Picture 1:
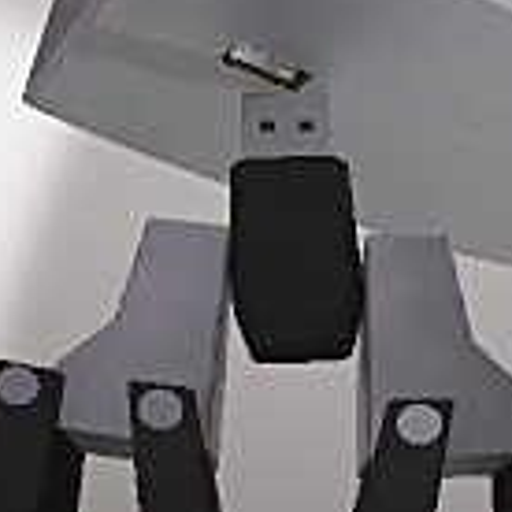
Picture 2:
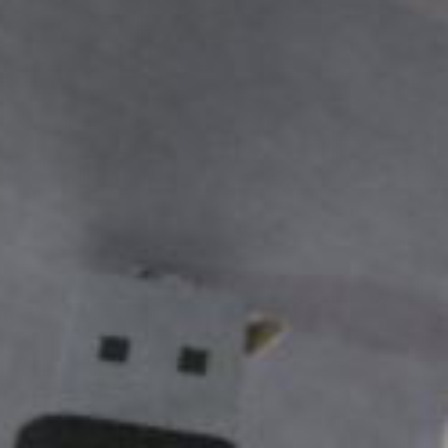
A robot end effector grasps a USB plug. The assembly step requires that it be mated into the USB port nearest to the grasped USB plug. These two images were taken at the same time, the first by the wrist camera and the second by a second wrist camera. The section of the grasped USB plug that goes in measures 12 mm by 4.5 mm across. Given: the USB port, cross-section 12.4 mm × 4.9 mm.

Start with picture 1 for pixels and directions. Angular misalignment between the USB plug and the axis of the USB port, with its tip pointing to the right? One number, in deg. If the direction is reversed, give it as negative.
-6

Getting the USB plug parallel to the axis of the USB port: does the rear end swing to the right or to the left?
Left

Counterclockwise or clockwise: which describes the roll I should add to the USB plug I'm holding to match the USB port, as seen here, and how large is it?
Clockwise, 30°.

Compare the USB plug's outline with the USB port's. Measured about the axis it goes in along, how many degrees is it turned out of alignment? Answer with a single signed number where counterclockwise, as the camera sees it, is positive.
+30 degrees

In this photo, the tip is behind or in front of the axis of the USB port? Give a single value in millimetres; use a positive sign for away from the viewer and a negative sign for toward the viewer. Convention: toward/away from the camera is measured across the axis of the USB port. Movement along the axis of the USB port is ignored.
+4.6

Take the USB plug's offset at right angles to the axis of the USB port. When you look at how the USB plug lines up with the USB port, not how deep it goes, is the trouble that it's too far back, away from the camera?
Yes

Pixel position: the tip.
[284, 101]

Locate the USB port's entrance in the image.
[266, 67]

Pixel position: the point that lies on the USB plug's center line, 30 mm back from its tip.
[298, 299]

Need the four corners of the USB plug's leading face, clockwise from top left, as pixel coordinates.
[240, 92], [328, 91], [326, 108], [241, 110]

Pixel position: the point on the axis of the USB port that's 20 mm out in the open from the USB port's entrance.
[254, 194]

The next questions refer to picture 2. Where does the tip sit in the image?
[164, 299]

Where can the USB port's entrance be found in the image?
[199, 313]

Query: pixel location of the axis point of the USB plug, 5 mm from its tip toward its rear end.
[153, 365]

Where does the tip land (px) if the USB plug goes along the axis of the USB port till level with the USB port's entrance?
[166, 271]

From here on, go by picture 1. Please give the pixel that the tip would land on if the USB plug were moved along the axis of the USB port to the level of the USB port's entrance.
[285, 88]
